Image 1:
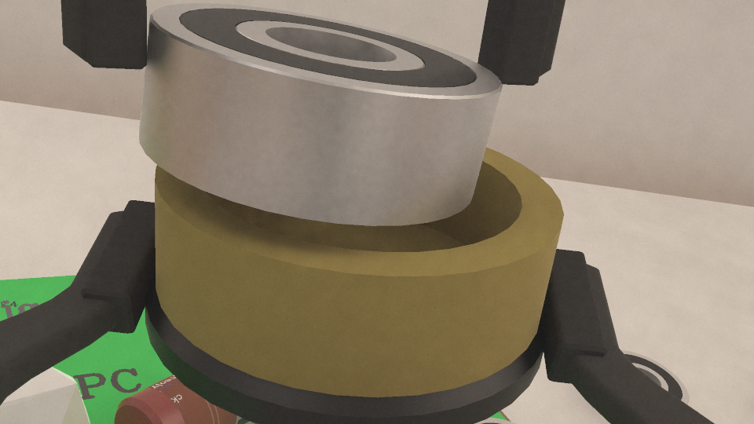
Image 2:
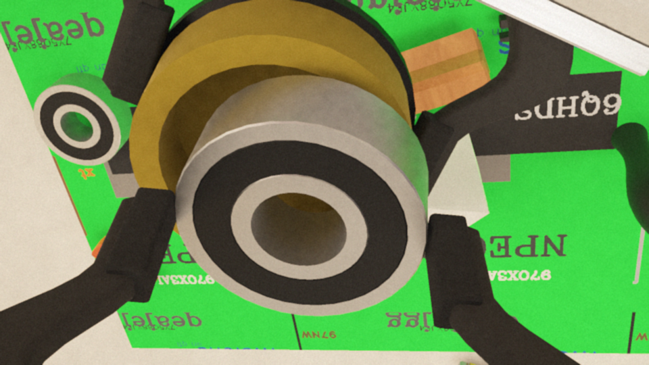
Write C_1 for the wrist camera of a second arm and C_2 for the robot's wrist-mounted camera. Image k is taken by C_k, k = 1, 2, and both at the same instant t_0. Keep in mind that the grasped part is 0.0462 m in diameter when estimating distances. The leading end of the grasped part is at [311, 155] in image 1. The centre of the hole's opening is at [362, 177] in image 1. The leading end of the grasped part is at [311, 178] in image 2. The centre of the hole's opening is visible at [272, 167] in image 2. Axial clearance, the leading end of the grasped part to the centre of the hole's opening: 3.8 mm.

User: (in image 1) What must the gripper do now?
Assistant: Tilt the grasped part's tail end 5° left and 2° towards the camera, pivoting on its leading end. Shift the grasped part 7.5 mm right and 3.0 mm away from the camera. Then slide it straight in.
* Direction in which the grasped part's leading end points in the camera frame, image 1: [-0.20, 0.91, 0.36]
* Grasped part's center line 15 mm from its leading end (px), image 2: [299, 228]
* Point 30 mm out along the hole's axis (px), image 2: [255, 272]
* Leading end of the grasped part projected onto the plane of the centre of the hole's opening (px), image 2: [312, 167]
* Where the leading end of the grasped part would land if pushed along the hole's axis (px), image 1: [309, 180]
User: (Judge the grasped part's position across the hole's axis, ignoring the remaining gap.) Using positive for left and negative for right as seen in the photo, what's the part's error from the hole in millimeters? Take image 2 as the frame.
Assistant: -8.0 mm
